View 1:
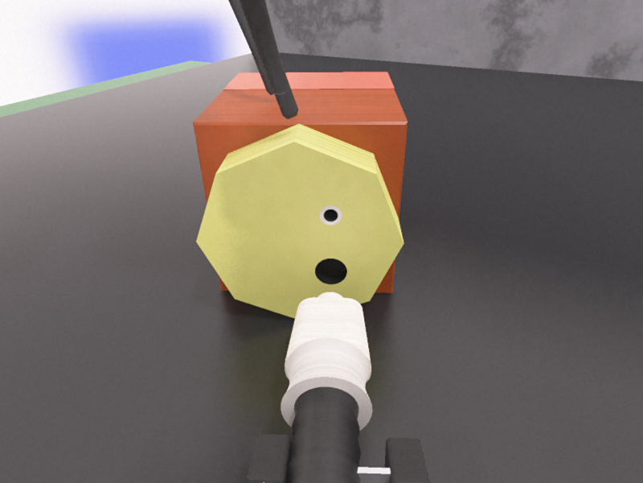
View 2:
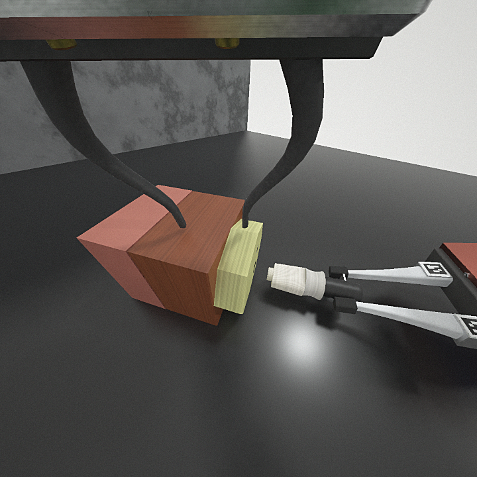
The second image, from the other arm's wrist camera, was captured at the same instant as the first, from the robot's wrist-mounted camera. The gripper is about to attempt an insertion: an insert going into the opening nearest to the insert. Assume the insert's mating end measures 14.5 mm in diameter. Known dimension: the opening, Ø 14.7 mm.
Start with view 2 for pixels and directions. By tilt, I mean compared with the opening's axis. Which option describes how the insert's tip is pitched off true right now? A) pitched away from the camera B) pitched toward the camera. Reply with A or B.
A
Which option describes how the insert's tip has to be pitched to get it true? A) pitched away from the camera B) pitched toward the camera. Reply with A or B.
B
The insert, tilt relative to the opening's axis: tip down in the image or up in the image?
Down
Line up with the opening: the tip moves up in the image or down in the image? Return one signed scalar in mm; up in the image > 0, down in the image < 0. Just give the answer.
3.8
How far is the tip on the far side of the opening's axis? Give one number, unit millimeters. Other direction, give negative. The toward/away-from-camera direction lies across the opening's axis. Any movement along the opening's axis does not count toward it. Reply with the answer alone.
5.1
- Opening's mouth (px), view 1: x=331, y=271
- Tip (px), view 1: x=330, y=305
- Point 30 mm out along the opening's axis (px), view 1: x=329, y=316
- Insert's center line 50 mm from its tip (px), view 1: x=326, y=397
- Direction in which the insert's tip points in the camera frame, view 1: [0.04, -0.49, 0.87]
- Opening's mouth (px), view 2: x=254, y=266
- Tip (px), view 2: x=267, y=273
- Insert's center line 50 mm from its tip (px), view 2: x=315, y=284
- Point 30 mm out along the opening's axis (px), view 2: x=281, y=273
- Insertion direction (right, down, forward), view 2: [-0.96, -0.21, 0.19]
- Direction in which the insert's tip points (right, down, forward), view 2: [-0.96, -0.18, 0.22]
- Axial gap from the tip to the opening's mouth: 15.8 mm
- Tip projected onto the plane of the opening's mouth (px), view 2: x=254, y=270
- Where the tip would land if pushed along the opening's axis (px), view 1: x=331, y=282
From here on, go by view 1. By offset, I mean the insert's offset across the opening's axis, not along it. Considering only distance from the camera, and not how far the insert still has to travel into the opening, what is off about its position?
It is too far from the camera
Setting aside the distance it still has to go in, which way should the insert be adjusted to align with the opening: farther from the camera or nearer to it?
Nearer
